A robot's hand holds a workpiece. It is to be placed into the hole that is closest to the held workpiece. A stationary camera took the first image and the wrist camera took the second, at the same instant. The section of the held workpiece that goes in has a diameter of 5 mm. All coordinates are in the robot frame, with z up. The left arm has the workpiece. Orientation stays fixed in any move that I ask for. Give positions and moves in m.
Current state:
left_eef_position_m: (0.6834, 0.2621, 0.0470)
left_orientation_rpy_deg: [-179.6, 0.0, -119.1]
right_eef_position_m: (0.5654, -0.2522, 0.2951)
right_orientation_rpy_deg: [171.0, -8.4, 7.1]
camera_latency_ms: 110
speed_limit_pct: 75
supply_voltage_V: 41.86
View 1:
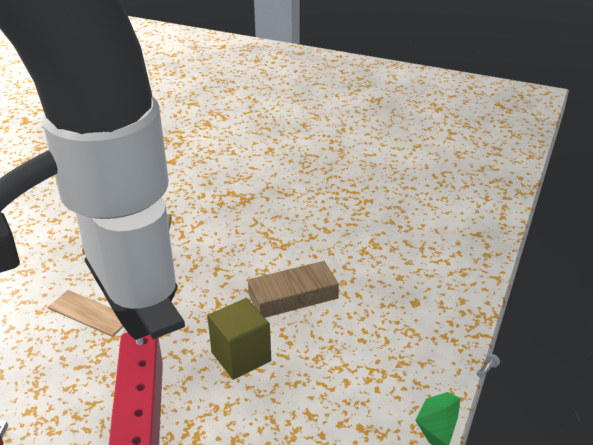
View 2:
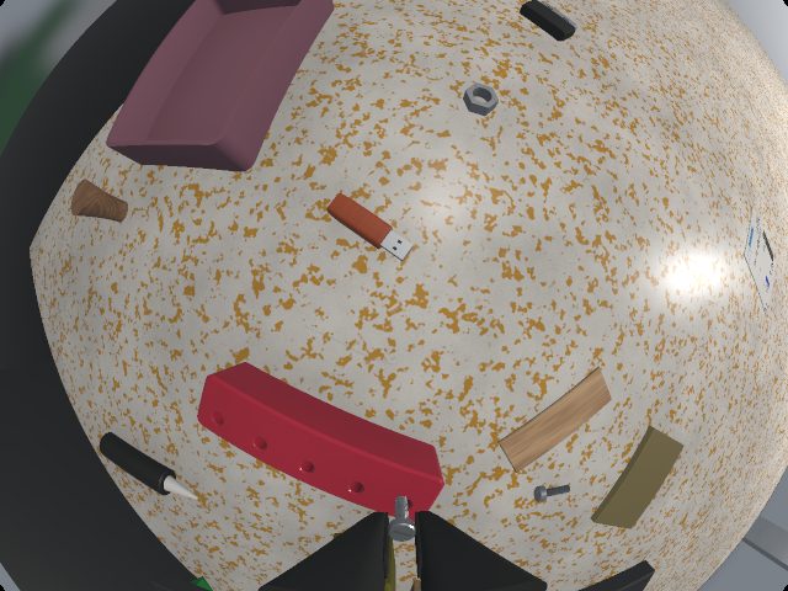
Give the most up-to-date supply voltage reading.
41.86 V

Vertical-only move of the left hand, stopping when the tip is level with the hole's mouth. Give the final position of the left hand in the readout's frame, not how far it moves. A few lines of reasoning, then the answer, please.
Now at (0.6834, 0.2621, 0.0470)
Move by (0.0000, 0.0000, -0.0012)
x: 0.6834 + 0.0000 = 0.6834
y: 0.2621 + 0.0000 = 0.2621
z: 0.0470 - 0.0012 = 0.0458
Final answer: (0.6834, 0.2621, 0.0458)

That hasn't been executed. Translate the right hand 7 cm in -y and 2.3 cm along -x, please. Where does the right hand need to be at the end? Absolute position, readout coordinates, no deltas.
(0.5424, -0.3222, 0.2951)
